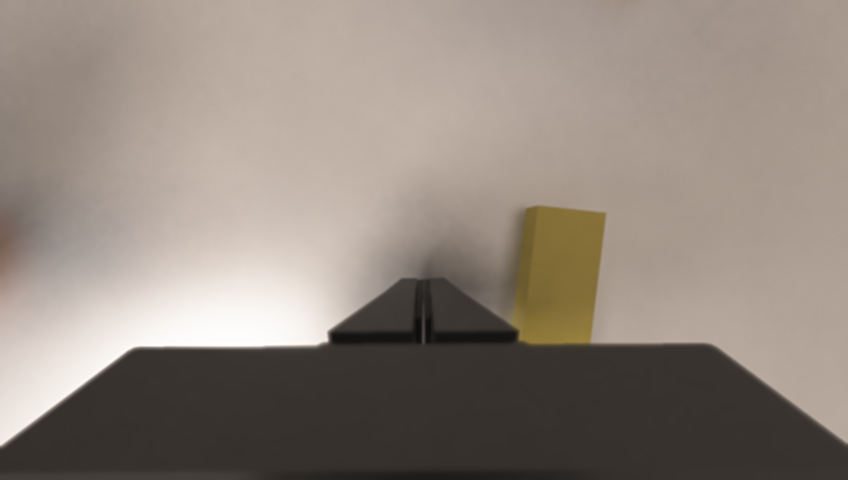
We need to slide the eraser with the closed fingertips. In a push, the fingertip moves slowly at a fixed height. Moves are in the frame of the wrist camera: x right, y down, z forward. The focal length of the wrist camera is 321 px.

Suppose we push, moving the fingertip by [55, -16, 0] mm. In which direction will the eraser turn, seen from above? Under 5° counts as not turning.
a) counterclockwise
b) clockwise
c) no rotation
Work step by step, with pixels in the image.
The push goes from [423, 291] to [577, 246].
In the image, it goes mostly right.
The center of mass is at [554, 290].
The push's line passes above the center of mass.
Pushing right, above the center of mass, turns it clockwise.
Answer: b
